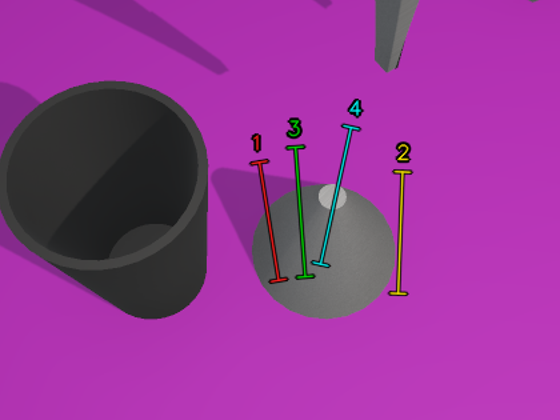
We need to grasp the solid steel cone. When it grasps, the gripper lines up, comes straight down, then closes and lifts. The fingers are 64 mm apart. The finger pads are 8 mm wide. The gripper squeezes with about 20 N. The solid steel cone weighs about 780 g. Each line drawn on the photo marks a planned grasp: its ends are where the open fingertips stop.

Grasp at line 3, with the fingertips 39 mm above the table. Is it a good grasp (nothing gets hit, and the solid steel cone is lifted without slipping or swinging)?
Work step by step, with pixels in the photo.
Open fingertips: (295, 147) and (305, 276)
Way in: clear.
The fingers overlap it by 17 mm from their tips.
They meet a corner or a slope.
That's too steep for friction to hold.
Answer: No
